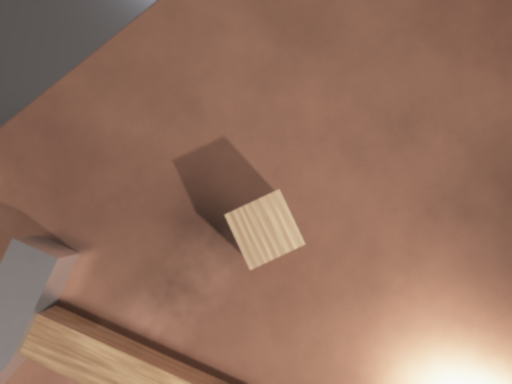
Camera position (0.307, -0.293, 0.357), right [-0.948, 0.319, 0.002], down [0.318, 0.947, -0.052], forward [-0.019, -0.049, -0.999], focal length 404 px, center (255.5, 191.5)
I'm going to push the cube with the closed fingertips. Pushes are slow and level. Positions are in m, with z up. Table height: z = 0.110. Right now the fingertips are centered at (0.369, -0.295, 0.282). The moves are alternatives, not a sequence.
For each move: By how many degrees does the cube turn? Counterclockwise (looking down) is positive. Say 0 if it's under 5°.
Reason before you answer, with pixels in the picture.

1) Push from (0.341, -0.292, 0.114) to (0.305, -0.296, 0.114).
Center of mass: (264, 228)
Path: (202, 233) to (257, 207)
Looking along the push, its line passes 0.012 m left of the center of mass.
Pushing on the left turns it clockwise.
Answer: -27

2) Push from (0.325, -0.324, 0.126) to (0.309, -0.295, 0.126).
Center of mass: (264, 228)
Path: (208, 171) to (251, 211)
Looking along the push, its line passes 0.002 m left of the center of mass.
That leaves almost no lever to turn it.
Answer: 0
